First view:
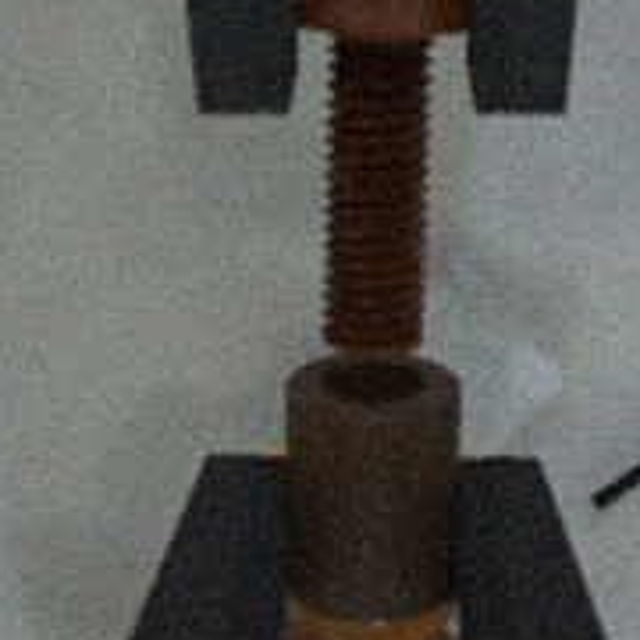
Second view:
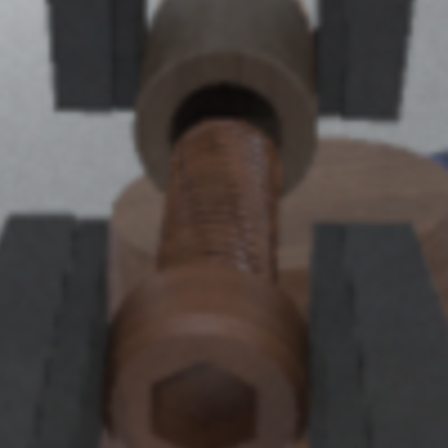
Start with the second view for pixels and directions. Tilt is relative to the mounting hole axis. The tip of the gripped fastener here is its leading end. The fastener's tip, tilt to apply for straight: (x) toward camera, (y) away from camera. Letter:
y
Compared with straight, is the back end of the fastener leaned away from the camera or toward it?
Away from the camera
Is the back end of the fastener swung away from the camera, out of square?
Yes
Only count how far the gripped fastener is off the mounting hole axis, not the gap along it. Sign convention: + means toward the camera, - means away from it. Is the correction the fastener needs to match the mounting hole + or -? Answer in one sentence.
The correction is +.
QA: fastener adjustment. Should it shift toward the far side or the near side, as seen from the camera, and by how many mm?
Near side, 1.7 mm
